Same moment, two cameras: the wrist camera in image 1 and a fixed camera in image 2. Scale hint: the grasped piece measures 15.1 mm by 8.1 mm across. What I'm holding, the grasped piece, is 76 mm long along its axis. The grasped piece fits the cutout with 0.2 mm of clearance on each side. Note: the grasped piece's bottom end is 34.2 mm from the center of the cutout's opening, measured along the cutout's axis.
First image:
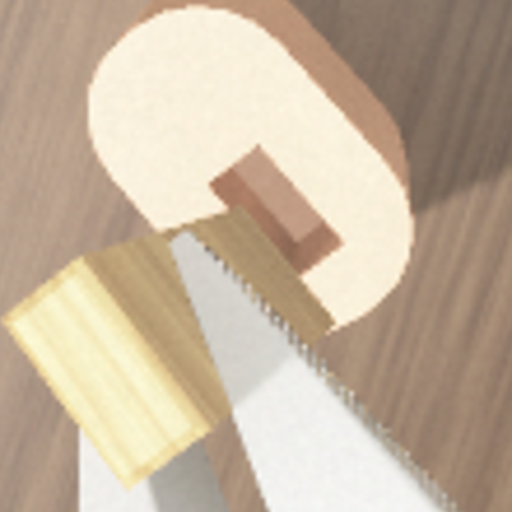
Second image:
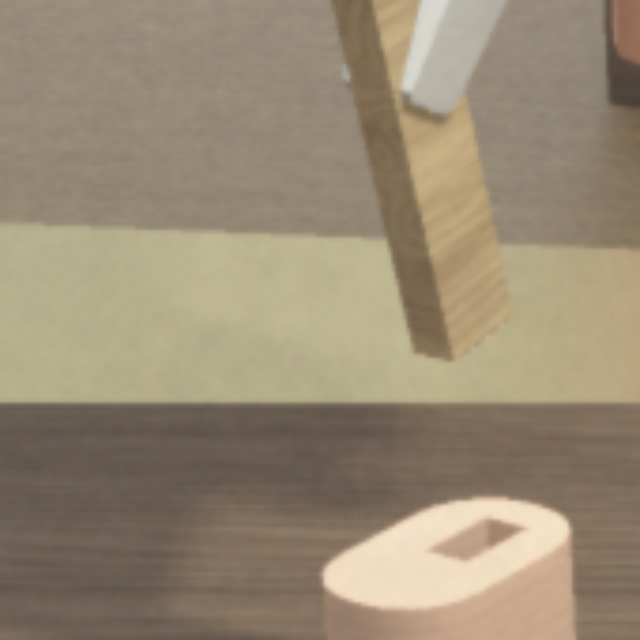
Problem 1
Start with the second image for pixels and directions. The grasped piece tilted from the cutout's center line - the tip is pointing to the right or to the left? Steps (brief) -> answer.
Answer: Tip at (464, 338)
50 mm back along its center line: (399, 48)
If it were straight, that would be at (446, 28)
The difference has a component of 48.3 px to the left
At about 6.73 px/mm, that's 48.3 / 6.73 = 7.2 mm
Its tail end leans asin(7.2 / 50) = 8° that way, so its tip points to the right
So: Right
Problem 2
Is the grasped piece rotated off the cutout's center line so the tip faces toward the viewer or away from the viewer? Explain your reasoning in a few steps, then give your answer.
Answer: If it were straight, the grasped piece would be seen about 69° from end-on
It's seen about 62° from end-on
Its tail end leans 69 - 62 = 7° toward the viewer, so its tip points away from the viewer
So: Away
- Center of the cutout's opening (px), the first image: (275, 213)
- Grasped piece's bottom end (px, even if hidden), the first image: (261, 285)
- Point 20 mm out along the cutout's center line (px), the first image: (267, 253)
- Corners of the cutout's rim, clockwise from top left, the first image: (206, 184), (258, 144), (345, 243), (291, 283)
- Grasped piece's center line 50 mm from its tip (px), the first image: (169, 335)
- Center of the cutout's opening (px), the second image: (476, 539)
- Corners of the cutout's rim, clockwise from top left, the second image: (425, 550), (486, 516), (528, 527), (466, 562)
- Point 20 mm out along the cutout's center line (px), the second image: (470, 422)
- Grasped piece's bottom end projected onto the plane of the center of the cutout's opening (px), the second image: (476, 539)
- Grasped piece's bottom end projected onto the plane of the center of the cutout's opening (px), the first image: (274, 213)
